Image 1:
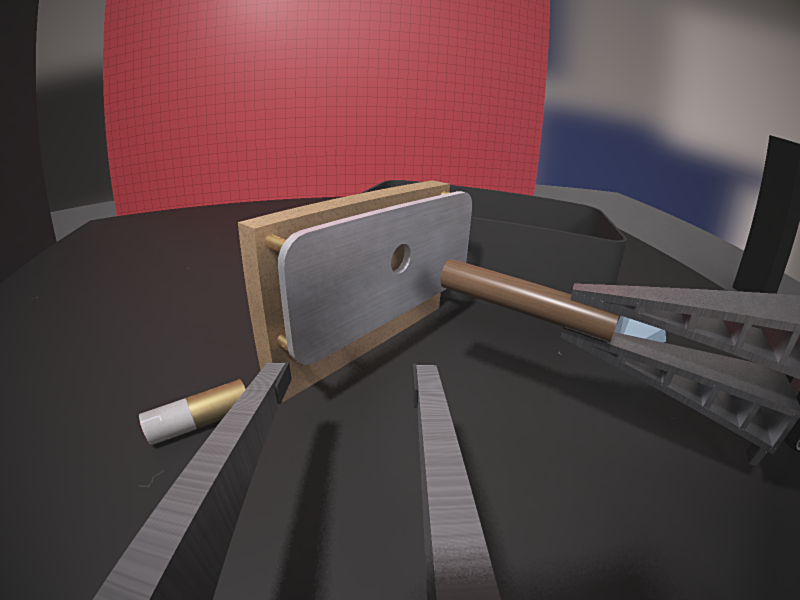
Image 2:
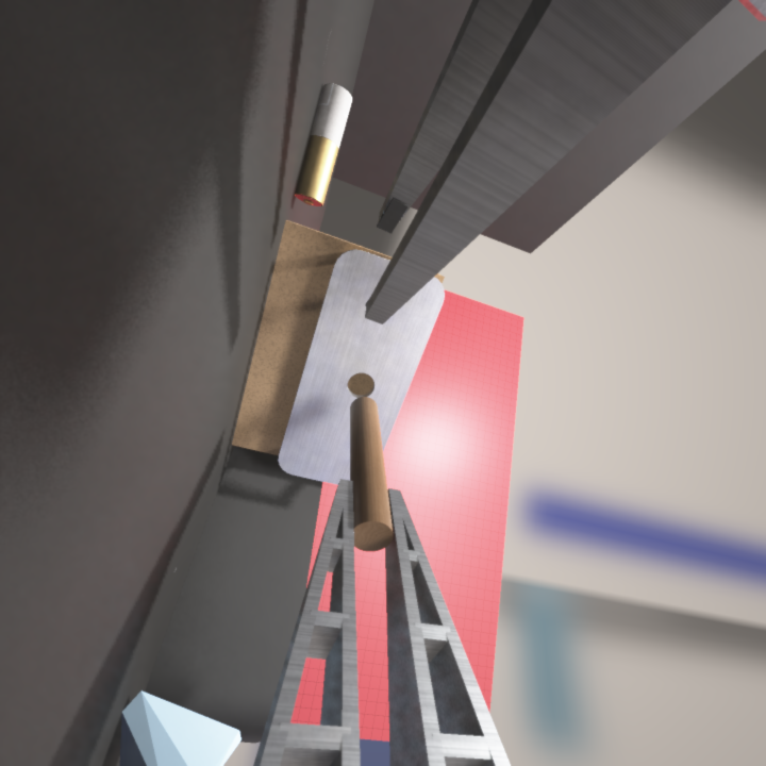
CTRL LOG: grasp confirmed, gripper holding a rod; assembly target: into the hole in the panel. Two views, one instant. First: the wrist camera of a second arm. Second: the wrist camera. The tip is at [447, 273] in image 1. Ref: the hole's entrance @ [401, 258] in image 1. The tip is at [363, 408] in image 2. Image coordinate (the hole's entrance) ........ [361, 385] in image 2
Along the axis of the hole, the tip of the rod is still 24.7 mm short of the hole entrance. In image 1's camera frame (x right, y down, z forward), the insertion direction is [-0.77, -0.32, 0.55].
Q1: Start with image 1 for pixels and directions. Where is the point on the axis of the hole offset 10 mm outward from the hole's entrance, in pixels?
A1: [418, 264]

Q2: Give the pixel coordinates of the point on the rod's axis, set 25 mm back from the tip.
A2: [502, 290]

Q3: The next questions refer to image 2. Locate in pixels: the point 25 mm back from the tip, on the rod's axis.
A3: [365, 441]

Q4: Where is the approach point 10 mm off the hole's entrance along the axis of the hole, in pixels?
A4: [362, 393]

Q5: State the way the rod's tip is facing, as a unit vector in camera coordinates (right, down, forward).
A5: [-0.05, -0.46, 0.89]

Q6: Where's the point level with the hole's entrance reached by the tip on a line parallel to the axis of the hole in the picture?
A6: [360, 387]

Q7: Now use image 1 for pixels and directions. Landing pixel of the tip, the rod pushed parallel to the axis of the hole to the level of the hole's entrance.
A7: [402, 258]

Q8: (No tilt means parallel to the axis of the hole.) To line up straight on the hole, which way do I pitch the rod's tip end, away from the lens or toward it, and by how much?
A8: Away from the lens, 5.2°

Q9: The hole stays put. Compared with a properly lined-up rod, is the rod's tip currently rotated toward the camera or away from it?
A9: The tip is rotated 5.2° toward the camera.

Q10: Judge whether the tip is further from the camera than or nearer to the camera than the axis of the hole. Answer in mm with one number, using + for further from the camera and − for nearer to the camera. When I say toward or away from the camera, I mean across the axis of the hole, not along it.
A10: 1

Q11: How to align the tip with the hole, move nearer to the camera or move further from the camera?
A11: Nearer

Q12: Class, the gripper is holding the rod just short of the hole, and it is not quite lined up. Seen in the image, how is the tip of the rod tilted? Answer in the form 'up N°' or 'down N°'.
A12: down 2.2°
